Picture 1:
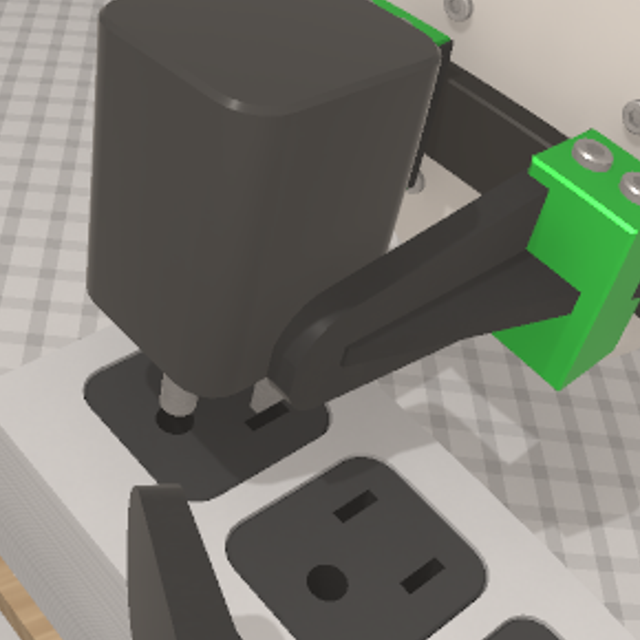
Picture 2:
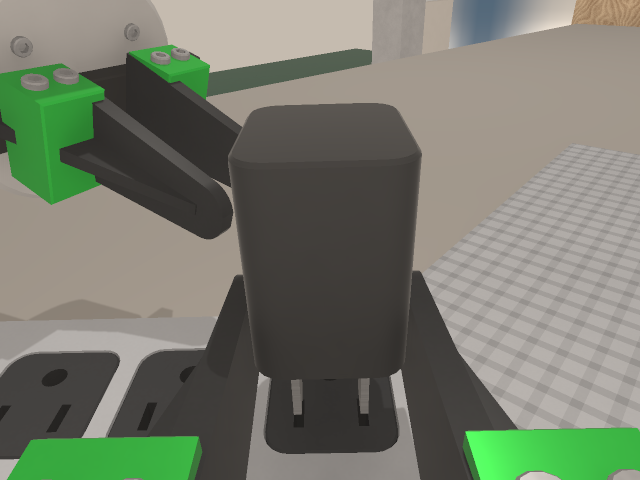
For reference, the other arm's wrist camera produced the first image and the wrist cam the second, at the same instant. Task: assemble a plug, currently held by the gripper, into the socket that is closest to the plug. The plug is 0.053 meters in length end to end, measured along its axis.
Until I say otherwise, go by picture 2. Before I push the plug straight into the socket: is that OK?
Yes. It's lined up and straight, so slide it straight in.
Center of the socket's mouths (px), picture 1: [208, 401]
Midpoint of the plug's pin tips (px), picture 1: [211, 387]
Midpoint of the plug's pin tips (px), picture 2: [330, 382]
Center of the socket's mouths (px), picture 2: [330, 392]
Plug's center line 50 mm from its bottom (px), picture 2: [324, 148]
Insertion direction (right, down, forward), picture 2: [0.03, 0.87, 0.50]
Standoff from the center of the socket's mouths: 3 mm
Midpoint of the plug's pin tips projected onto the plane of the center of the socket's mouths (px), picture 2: [330, 392]
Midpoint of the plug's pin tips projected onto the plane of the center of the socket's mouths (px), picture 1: [208, 401]
